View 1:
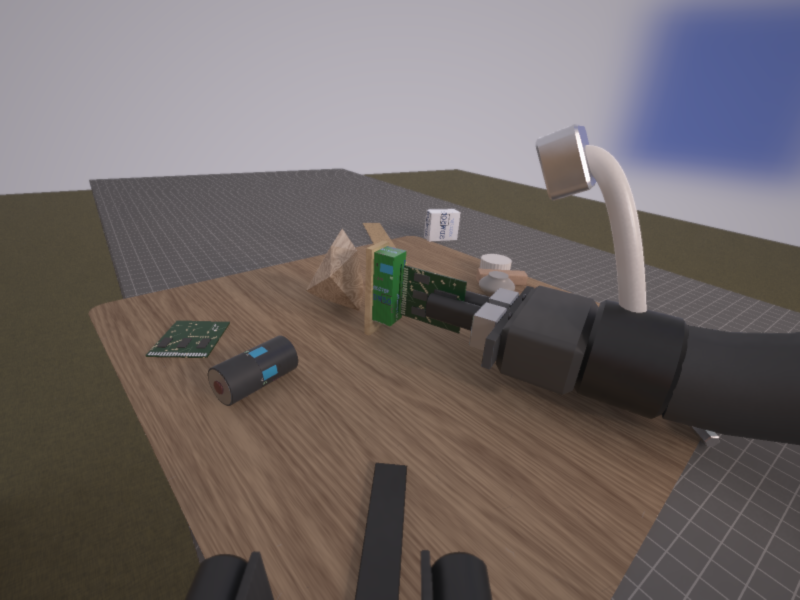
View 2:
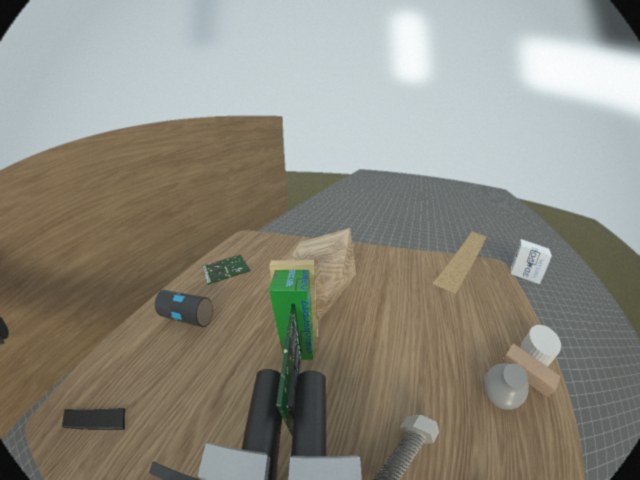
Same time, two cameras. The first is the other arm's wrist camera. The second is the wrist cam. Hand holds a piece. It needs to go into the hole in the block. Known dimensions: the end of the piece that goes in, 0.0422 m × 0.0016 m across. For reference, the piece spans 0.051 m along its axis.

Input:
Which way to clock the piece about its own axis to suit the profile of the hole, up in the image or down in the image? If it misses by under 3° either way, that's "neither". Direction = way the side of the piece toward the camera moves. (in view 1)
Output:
neither
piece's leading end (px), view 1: (402, 290)
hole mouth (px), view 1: (399, 289)
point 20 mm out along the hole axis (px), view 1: (422, 296)
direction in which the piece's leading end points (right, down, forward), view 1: [-0.86, -0.27, 0.43]
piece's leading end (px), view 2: (296, 335)
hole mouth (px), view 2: (296, 331)
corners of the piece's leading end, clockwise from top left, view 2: (290, 308), (294, 308), (301, 357), (298, 357)
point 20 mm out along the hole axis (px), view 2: (293, 361)
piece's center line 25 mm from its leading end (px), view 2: (292, 374)
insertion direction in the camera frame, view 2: [0.01, -0.45, 0.90]
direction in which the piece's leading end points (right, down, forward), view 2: [0.01, -0.45, 0.90]
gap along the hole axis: 2.8 mm
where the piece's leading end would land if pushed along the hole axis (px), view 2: (296, 331)
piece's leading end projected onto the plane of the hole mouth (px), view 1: (399, 289)
